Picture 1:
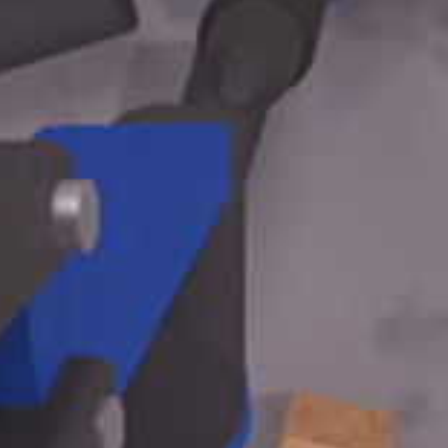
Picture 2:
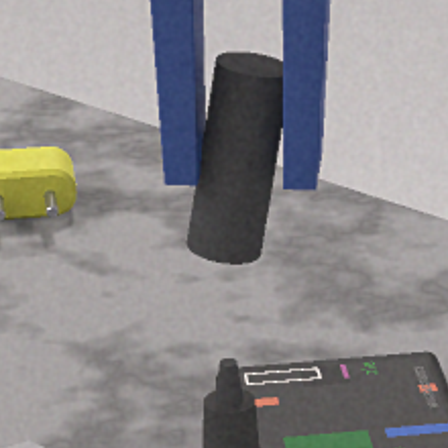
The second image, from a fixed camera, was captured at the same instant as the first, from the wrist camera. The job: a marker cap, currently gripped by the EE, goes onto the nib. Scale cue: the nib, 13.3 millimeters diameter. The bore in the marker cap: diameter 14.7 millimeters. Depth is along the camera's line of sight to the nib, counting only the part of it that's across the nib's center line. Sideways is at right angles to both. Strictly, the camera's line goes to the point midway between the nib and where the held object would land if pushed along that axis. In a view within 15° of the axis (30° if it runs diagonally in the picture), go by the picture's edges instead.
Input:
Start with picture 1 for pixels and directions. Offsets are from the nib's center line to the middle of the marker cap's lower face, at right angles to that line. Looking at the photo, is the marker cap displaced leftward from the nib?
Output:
Yes
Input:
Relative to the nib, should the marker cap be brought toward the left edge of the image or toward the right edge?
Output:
It should be brought toward the right edge.
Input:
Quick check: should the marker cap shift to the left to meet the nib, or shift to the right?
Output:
It should shift to the right.
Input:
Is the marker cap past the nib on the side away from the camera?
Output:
Yes
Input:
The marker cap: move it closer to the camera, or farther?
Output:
Closer
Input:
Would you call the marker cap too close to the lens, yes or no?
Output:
No
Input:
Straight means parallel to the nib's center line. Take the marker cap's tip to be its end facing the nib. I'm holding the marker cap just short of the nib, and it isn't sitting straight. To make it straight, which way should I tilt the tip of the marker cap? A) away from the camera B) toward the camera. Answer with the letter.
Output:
A
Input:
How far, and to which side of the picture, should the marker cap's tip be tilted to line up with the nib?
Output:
8.8° to the right
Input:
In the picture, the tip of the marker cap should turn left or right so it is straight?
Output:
right
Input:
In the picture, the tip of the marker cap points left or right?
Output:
left
